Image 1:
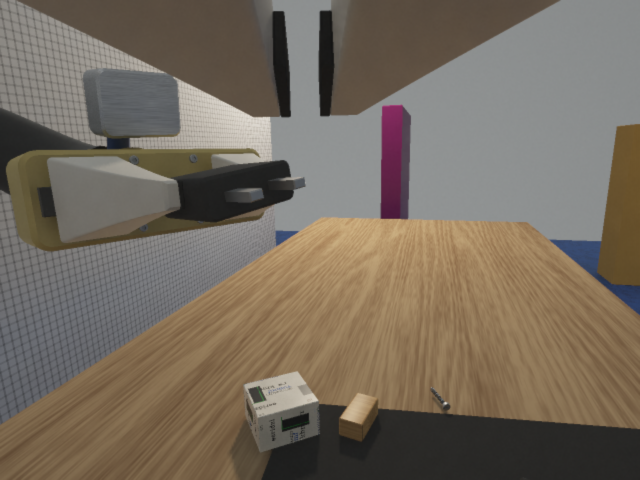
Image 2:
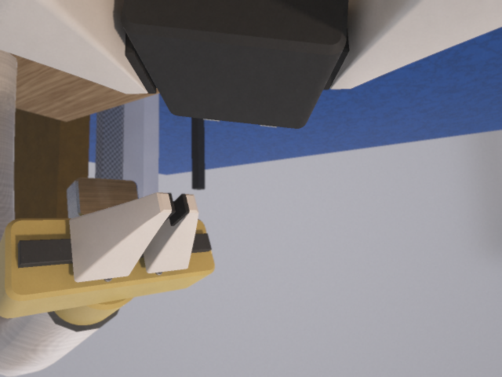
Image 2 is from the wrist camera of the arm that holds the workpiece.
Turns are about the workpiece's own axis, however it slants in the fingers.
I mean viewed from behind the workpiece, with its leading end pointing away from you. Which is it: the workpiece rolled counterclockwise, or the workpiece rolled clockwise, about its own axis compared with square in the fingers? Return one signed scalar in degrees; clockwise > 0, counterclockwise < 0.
8.1
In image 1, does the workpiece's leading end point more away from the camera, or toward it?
Toward
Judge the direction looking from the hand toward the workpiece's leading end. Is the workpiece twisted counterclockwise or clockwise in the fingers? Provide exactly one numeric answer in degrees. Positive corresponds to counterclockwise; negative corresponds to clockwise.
-8.1
